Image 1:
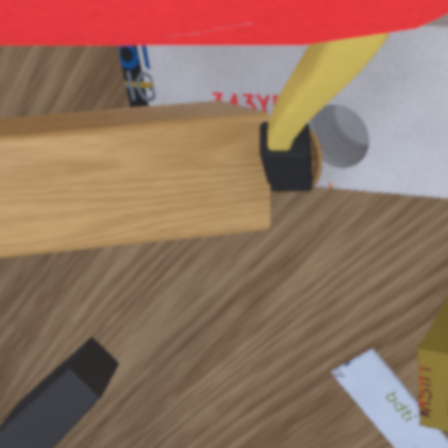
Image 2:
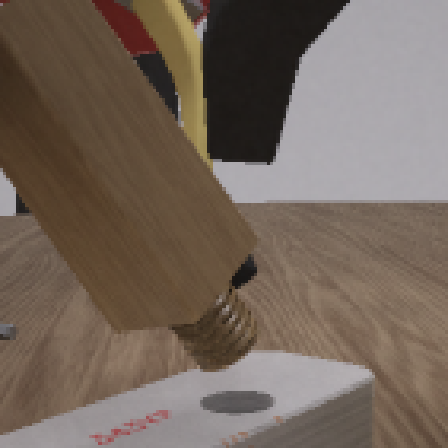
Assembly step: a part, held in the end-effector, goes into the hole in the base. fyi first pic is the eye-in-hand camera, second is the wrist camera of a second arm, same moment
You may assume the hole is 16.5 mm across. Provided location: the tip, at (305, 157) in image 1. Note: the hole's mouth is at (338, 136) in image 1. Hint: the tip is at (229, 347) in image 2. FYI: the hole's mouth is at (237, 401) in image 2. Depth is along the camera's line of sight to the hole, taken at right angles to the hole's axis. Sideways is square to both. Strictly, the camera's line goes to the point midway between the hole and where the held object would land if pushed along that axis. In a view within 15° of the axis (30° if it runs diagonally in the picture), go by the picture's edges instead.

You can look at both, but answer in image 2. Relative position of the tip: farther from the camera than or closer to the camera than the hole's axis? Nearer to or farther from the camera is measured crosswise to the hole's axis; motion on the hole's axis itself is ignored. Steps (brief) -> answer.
Image 2: tip at (229, 347), hole at (237, 401)
Image 1: tip at (305, 157), hole at (338, 136)
Let g be the gap along the axis, d the offset away from image 2's camera, and s the offset to the right in image 2
s ≈ -1.4 mm
In image 2 it looks 11.4 mm out along the axis: 0.95 g + 0.31 d = 11.4
In image 1 it looks 8.9 mm out along the axis: 0.52 g - 0.86 d - 0.02 s = 8.9
Solving: g = 12.8 mm, d = -2.6 mm
So: Closer

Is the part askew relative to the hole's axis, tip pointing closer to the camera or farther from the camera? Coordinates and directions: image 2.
Farther

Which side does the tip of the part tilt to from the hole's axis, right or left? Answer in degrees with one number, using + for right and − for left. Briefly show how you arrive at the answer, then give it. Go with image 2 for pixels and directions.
Tip at (229, 347)
50 mm back along its center line: (94, 154)
If it were straight, that would be at (225, 106)
The difference has a component of 126.5 px left
At about 5.18 px/mm, that's 126.5 / 5.18 = 24.4 mm
Its back end leans asin(24.4 / 50) = 29° that way, so its tip points right
So: 29

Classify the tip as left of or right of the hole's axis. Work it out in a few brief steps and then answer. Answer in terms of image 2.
Tip at (229, 347), hole at (237, 401)
Gap along the axis ≈ 12.9 mm
Pushed straight in, it lands at (231, 405)
Its miss has a component of 6.4 px left
Scale that way ≈ 4.61 px/mm
Offset = 6.4 / 4.61 = 1.4 mm
So: Left
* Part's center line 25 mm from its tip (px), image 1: (210, 166)
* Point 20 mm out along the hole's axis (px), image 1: (303, 166)
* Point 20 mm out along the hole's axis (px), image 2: (235, 311)
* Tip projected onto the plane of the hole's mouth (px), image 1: (327, 138)
